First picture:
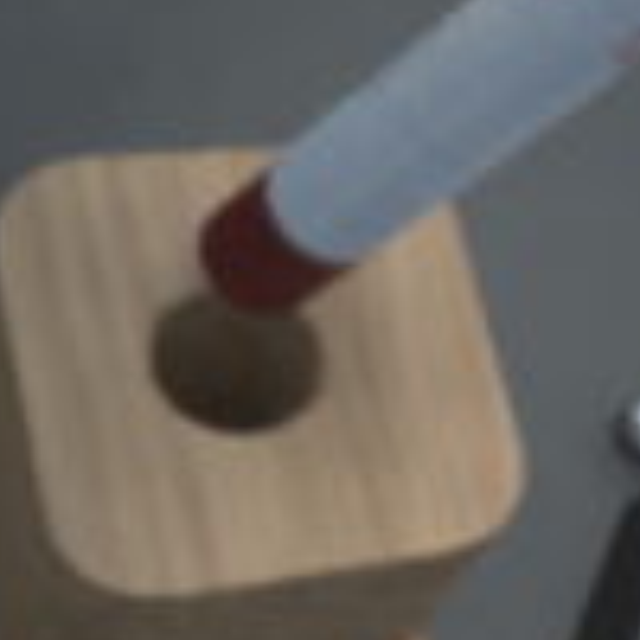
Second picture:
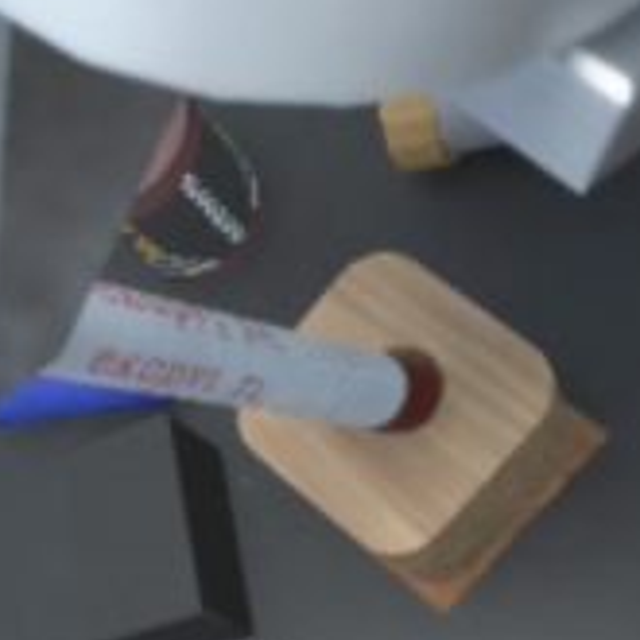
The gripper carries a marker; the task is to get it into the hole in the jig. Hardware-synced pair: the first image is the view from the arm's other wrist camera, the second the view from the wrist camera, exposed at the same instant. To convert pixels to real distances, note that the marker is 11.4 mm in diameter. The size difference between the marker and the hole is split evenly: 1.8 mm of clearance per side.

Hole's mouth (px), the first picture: (238, 357)
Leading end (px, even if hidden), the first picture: (253, 262)
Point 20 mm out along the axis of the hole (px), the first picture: (290, 250)
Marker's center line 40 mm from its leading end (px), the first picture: (508, 65)
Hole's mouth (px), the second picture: (397, 389)
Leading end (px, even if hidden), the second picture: (409, 397)
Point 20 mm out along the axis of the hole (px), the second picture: (371, 357)
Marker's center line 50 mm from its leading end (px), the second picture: (243, 364)
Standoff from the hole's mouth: 8 mm
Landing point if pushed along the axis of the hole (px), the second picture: (418, 409)
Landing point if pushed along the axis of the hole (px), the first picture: (232, 306)
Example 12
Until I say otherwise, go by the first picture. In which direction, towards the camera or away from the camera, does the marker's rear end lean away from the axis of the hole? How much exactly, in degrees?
Away, 3°
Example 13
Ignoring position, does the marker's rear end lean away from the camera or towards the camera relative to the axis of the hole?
Away
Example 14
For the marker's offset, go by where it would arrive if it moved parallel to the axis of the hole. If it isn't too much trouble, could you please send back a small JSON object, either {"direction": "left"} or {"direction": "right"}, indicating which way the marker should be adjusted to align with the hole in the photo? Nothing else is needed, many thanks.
{"direction": "right"}
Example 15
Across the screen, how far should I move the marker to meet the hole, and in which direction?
2 mm to the right
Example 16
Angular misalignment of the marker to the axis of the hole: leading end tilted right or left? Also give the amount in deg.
Left, 16°
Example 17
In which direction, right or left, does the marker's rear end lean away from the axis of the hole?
Right
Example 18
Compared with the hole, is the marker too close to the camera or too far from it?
Too far
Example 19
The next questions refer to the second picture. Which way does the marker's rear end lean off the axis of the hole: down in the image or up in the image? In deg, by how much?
Down, 6°
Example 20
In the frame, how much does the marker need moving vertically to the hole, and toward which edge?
4 mm, toward the top edge
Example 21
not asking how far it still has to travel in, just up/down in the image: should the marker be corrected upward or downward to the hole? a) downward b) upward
b
